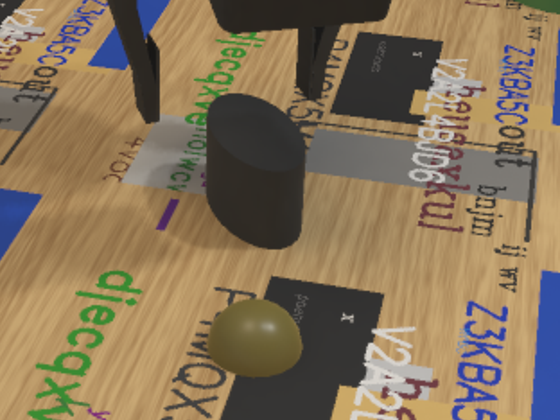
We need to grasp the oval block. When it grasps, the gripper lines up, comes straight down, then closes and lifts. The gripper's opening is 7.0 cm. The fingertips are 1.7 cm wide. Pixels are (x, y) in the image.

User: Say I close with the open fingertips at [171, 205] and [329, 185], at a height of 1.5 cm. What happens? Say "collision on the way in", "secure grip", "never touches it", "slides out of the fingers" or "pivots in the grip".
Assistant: secure grip
